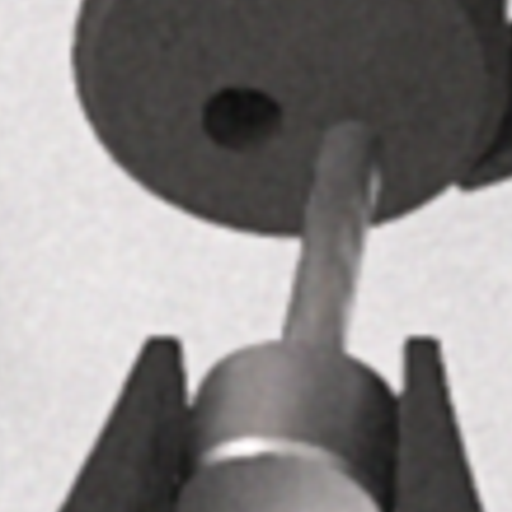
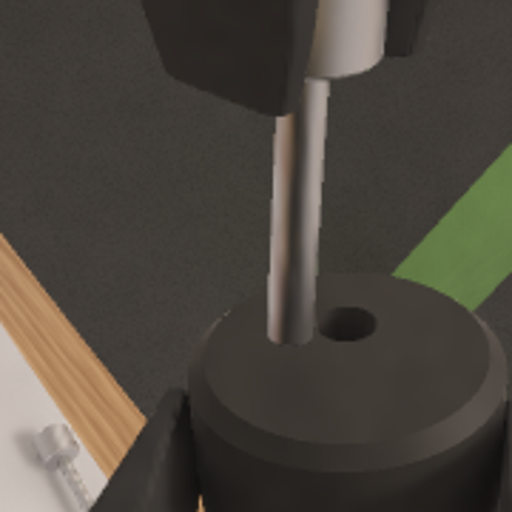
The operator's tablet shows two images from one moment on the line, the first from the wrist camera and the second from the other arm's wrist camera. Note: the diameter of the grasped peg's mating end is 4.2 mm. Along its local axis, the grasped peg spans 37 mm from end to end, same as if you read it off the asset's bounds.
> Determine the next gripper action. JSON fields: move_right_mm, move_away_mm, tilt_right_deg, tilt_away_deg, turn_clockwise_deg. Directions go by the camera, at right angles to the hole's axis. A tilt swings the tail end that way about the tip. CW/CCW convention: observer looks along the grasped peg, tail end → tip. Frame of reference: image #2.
{"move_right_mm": 5.4, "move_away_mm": 5.8, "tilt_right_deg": -4, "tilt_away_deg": -2, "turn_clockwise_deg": 0}
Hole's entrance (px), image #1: x=242, y=120
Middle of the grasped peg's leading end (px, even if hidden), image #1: x=354, y=143
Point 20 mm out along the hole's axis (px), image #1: x=217, y=309
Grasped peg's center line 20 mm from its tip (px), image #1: x=317, y=329
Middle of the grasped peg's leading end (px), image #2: x=290, y=337
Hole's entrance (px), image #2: x=346, y=323
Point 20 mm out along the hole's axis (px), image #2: x=344, y=139
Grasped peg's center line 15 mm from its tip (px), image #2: x=297, y=192
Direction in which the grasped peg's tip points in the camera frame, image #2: [-0.12, 0.77, 0.63]
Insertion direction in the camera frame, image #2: [-0.04, 0.75, 0.66]
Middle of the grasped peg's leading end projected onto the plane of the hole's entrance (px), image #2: x=291, y=361
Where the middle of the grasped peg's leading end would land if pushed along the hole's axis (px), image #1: x=356, y=118
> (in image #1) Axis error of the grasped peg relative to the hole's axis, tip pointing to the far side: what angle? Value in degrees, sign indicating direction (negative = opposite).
2
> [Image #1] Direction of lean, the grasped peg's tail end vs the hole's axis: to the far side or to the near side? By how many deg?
2° to the near side
